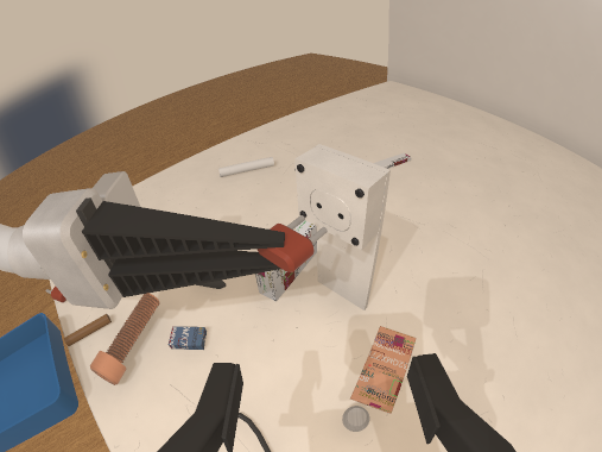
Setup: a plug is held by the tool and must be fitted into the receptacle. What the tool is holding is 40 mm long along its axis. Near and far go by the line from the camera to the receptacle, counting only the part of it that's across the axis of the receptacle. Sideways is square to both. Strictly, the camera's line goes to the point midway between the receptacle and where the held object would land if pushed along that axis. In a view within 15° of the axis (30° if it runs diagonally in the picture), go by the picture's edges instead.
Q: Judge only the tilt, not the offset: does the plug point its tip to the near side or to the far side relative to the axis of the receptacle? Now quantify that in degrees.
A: 0°
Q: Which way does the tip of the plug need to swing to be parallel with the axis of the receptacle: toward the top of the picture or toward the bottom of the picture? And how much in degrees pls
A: 0°
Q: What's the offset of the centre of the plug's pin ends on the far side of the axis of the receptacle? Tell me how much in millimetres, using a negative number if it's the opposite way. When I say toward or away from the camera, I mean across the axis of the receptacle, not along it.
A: -0.1
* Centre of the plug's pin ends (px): (313, 223)
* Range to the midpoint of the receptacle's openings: 22.5 cm
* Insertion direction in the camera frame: [0.69, -0.55, 0.47]
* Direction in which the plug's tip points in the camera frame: [0.69, -0.55, 0.47]
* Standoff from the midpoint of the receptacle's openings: 17.3 mm
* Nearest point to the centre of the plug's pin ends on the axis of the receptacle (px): (313, 223)
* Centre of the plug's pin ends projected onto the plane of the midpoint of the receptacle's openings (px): (329, 210)
